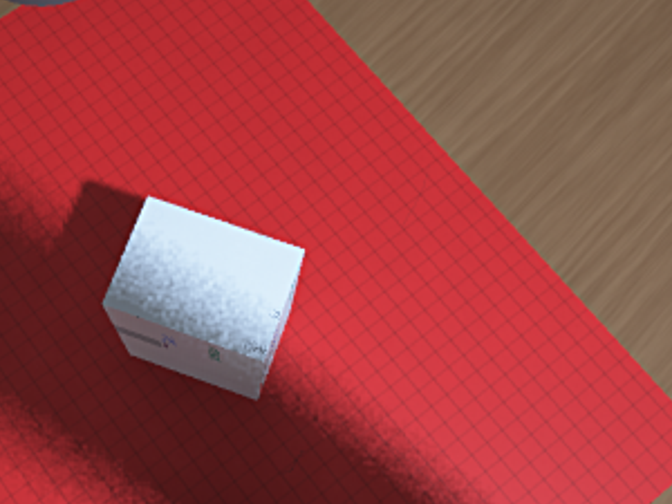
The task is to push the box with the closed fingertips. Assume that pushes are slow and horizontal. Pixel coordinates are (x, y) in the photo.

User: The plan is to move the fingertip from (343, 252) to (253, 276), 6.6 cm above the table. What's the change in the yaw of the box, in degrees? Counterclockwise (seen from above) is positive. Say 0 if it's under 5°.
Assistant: 0

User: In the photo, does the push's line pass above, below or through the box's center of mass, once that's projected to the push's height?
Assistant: Through it

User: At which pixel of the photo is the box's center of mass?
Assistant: (207, 307)

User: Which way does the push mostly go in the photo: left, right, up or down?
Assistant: left
